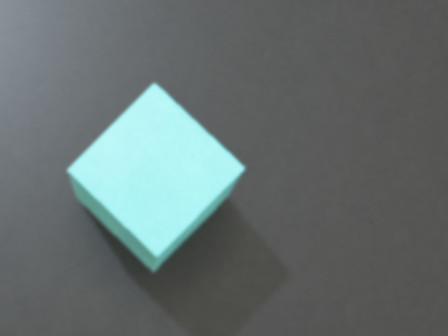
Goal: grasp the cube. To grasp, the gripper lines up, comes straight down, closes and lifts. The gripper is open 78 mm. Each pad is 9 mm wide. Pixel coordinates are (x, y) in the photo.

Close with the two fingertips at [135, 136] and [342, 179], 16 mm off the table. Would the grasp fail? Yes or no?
Yes
